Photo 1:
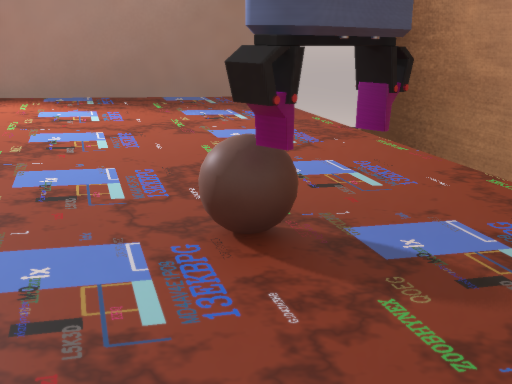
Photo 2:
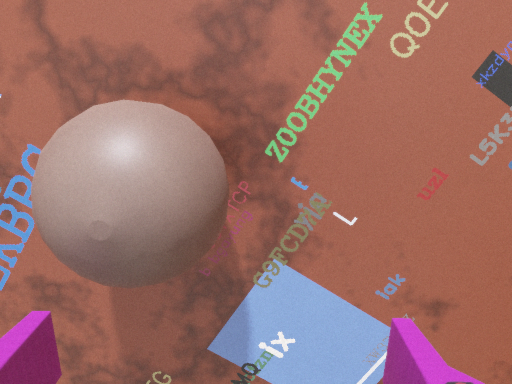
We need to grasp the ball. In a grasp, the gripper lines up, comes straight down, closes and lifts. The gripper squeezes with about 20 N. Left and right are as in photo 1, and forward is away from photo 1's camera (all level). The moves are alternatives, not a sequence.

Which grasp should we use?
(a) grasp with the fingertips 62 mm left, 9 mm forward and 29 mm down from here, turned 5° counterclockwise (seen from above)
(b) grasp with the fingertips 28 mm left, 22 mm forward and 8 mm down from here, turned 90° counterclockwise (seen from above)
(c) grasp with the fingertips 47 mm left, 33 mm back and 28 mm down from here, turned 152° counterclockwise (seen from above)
(a)

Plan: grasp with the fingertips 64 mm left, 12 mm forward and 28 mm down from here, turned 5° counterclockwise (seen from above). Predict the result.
It's held firmly, and lifts cleanly.

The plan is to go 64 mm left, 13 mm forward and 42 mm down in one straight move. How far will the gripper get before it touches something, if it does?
All the way

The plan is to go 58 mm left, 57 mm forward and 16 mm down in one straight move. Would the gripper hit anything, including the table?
Yes
